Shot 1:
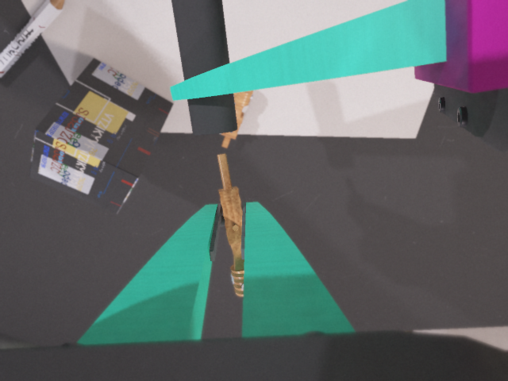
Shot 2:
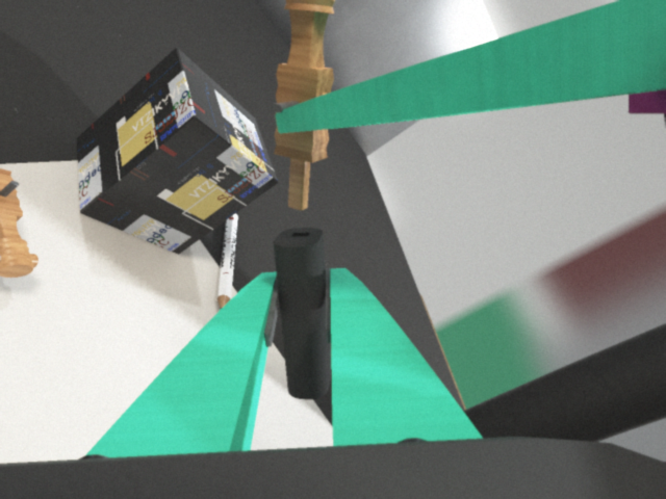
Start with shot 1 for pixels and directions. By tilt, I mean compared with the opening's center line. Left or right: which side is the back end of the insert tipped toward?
Right
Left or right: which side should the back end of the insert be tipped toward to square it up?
Left
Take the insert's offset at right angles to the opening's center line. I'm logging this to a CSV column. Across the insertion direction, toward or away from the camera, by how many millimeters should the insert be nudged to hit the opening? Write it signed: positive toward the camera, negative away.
-1.4
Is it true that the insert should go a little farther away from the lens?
Yes
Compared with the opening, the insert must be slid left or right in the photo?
Left
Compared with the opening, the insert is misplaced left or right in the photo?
Right
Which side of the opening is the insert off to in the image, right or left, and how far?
Right, 2.7 mm
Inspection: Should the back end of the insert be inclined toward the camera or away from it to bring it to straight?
The back end should be inclined 10.1° away from the camera.
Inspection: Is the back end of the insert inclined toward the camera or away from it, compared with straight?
The back end is inclined 10.1° toward the camera.
